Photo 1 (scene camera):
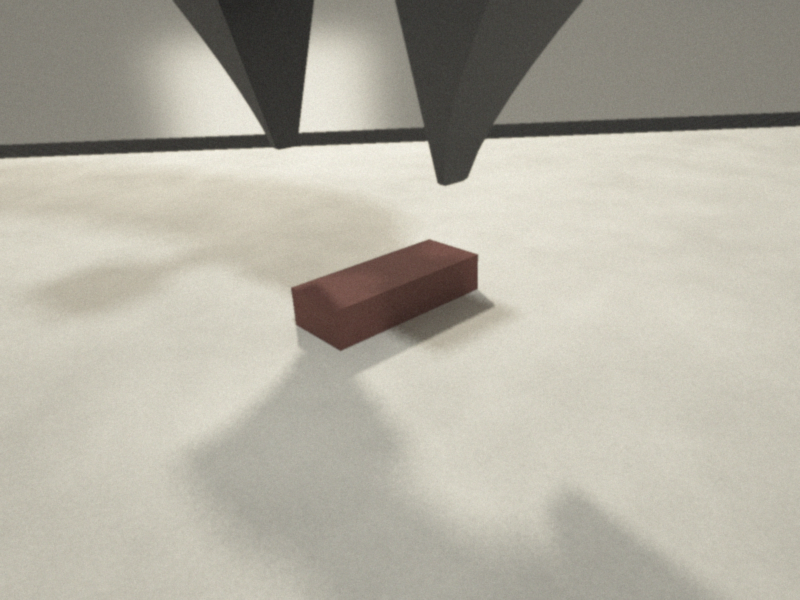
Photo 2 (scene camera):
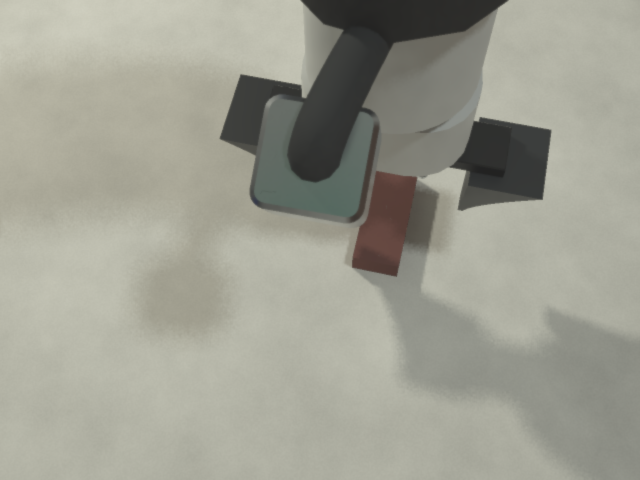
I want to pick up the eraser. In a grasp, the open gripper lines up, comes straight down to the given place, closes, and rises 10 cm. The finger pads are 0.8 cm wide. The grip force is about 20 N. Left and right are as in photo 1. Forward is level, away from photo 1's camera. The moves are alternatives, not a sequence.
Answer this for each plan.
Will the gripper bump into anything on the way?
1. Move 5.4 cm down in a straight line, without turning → Yes.
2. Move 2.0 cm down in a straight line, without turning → No.
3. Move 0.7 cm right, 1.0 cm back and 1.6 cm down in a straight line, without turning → No.
